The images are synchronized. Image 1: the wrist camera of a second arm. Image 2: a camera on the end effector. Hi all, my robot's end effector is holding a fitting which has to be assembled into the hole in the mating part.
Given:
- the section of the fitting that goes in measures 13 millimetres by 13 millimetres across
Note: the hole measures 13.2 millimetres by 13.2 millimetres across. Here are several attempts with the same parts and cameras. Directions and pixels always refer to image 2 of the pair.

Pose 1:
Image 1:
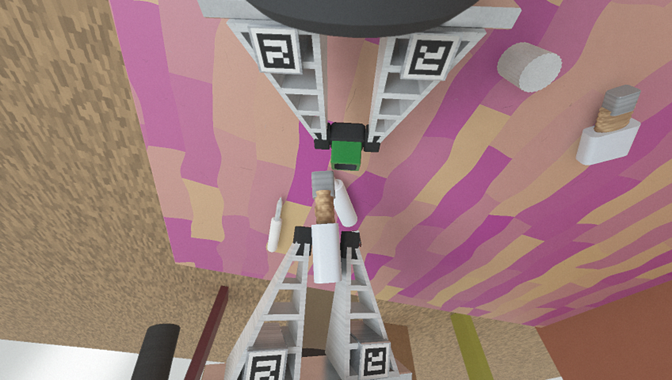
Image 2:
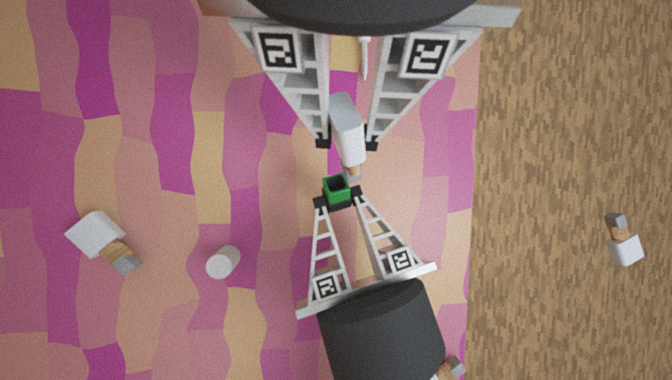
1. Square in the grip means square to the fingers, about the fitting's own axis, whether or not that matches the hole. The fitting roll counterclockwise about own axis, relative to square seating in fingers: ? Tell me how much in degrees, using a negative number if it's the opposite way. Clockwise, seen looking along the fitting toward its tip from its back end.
21
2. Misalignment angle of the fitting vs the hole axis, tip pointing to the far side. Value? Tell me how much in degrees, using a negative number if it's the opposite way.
3
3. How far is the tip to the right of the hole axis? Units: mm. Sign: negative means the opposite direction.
12.4

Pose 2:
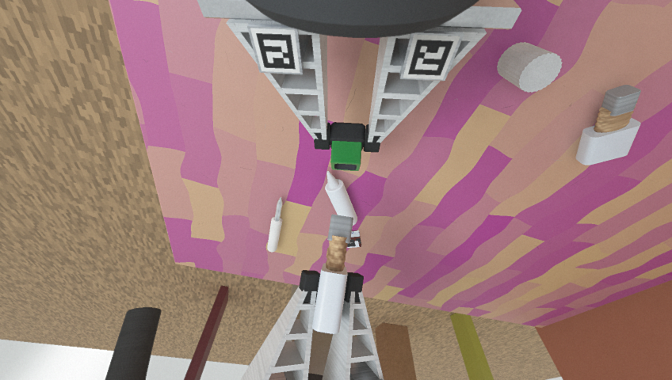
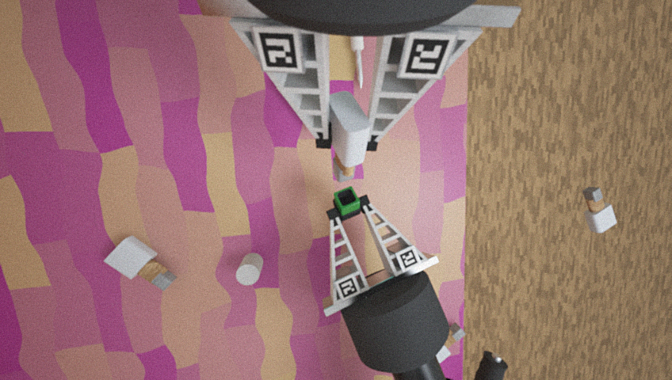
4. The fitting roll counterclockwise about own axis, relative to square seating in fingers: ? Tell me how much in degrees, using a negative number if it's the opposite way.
26
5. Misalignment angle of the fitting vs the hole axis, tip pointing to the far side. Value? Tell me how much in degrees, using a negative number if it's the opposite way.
-2
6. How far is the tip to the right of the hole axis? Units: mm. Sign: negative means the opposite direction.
-1.7

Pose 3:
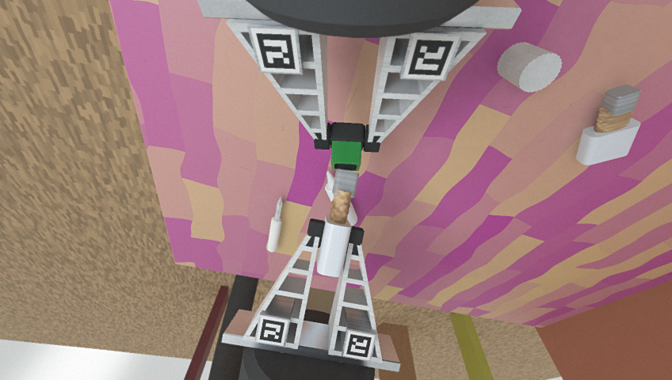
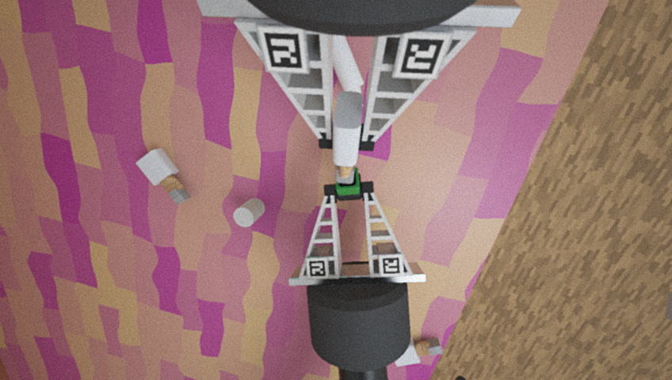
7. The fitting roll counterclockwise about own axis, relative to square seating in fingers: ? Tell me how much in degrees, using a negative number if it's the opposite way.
-2
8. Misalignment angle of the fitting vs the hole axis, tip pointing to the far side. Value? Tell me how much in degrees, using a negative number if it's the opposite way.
-12
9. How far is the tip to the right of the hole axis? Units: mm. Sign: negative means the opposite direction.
-1.4

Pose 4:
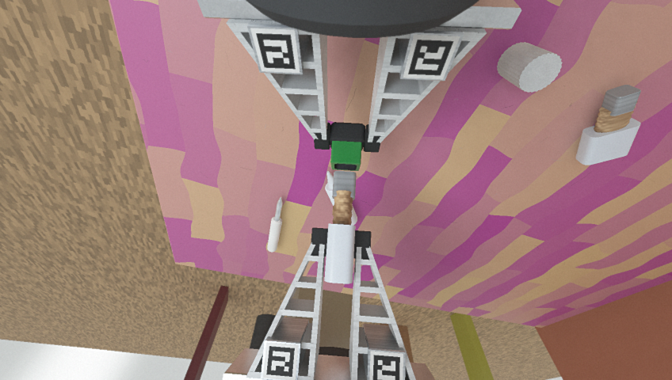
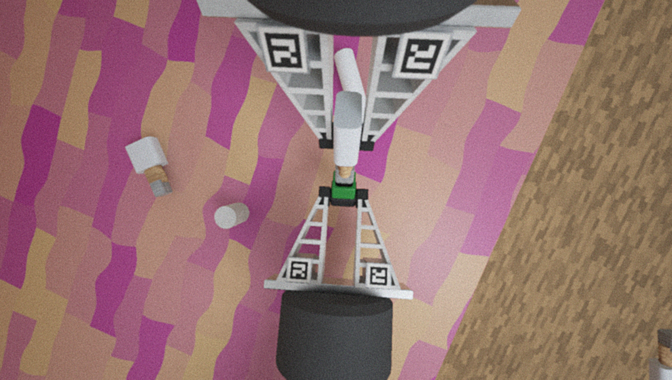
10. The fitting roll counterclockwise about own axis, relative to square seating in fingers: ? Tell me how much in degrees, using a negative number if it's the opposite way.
0
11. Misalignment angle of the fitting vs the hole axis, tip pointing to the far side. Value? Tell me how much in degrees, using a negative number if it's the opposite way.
0
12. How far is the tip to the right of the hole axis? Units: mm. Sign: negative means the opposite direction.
0.0

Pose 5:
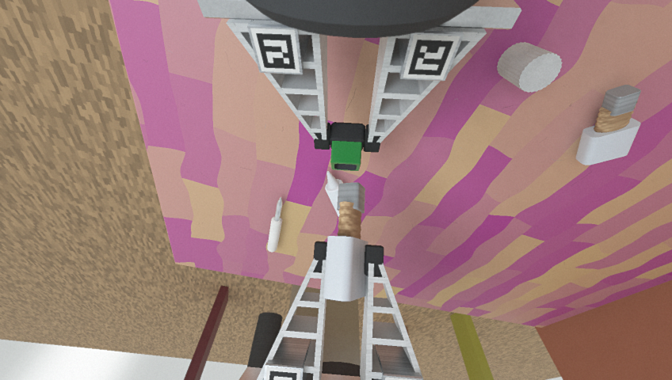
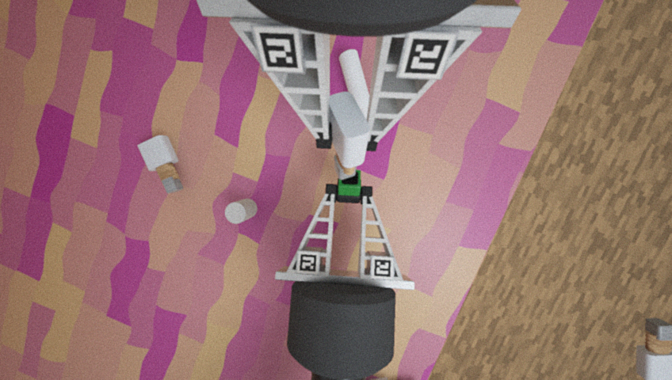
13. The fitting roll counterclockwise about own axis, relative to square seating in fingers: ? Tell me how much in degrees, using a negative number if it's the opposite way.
24
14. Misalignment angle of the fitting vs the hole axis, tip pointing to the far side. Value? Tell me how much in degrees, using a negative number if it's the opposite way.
7
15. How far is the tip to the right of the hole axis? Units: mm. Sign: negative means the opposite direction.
-4.4
